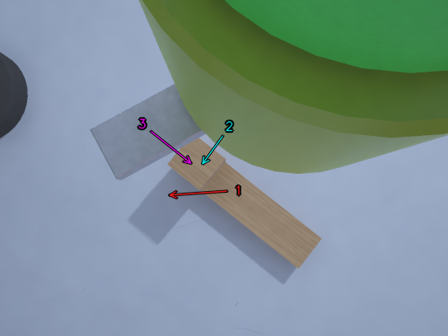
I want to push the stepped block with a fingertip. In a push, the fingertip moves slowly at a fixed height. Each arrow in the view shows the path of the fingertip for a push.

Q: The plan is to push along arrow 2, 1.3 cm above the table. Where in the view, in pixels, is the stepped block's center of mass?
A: (230, 190)

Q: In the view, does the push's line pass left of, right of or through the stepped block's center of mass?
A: Left of it

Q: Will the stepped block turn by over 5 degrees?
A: Yes.
